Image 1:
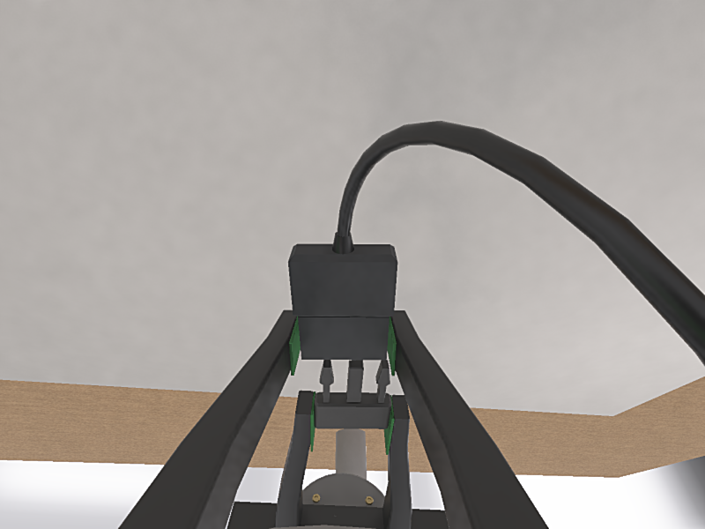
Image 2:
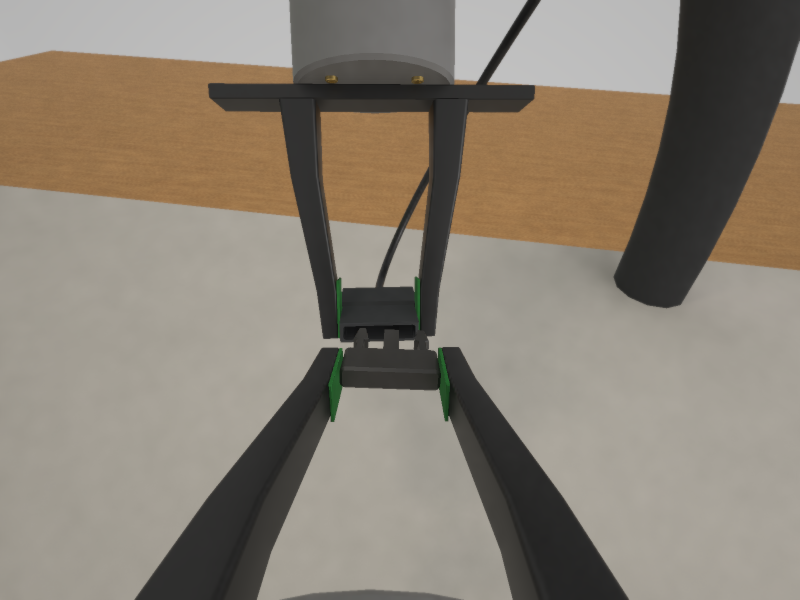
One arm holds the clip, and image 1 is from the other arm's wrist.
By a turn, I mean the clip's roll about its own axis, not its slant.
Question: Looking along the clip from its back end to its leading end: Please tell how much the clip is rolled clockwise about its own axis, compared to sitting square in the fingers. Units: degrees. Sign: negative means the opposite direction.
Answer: 3
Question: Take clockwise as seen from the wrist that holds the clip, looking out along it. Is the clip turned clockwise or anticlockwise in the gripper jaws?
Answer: clockwise
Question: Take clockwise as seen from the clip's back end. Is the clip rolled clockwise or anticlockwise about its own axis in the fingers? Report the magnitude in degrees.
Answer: 3 degrees clockwise
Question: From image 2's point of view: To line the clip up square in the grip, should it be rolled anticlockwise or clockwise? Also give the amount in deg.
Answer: 3 degrees anticlockwise
